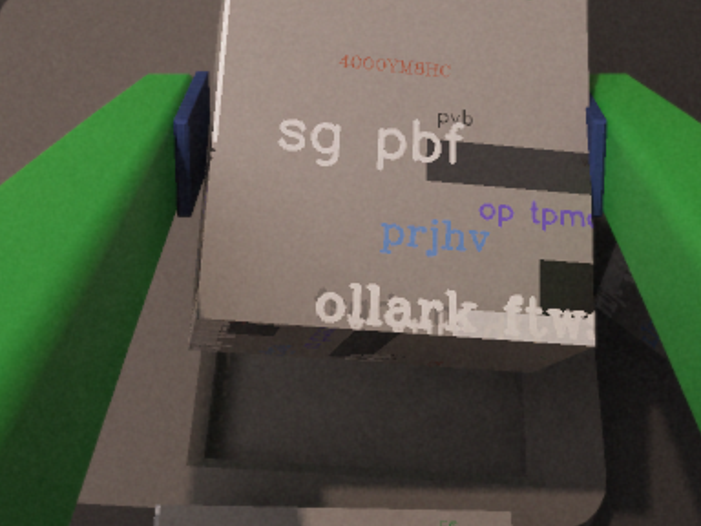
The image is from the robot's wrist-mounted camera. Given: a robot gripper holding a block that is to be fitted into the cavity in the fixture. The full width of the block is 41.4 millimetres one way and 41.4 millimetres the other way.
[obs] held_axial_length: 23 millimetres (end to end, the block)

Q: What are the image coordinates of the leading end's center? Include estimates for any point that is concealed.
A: [370, 191]
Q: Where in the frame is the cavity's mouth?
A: [371, 315]
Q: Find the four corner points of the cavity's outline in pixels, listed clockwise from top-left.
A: [236, 180], [515, 198], [529, 471], [203, 452]
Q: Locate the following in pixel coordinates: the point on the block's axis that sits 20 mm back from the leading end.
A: [400, 146]
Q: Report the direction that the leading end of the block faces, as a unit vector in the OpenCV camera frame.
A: [-0.16, 0.36, 0.92]
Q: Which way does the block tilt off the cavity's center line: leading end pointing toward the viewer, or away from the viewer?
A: away
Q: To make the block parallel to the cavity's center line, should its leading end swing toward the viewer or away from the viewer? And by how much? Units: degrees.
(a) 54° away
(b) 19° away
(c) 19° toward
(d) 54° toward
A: c
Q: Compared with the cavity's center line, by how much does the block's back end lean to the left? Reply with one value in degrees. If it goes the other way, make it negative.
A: -8
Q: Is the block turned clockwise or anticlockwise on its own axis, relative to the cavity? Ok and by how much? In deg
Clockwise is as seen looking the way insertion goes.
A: anticlockwise, 2°
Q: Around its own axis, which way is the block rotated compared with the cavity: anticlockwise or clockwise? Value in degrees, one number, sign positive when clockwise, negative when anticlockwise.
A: -2
